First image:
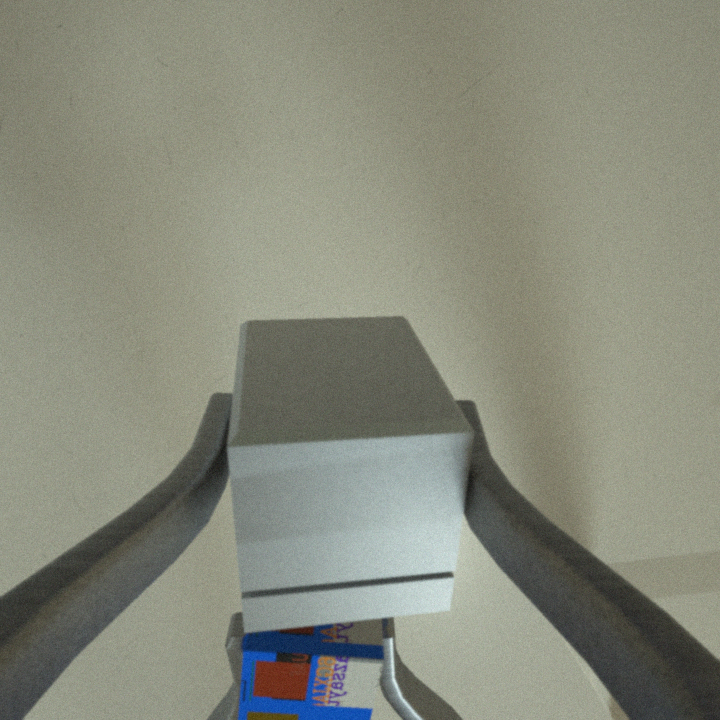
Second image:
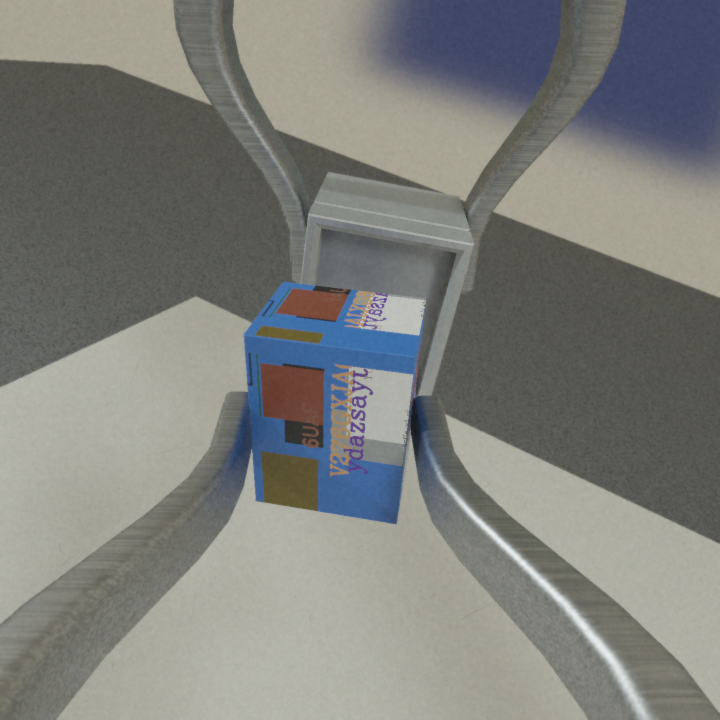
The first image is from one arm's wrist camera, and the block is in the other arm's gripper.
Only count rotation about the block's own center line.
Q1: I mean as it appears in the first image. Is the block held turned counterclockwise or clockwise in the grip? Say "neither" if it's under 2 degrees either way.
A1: neither

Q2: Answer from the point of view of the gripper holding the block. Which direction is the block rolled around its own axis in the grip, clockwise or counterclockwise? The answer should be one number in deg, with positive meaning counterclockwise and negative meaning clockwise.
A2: 0
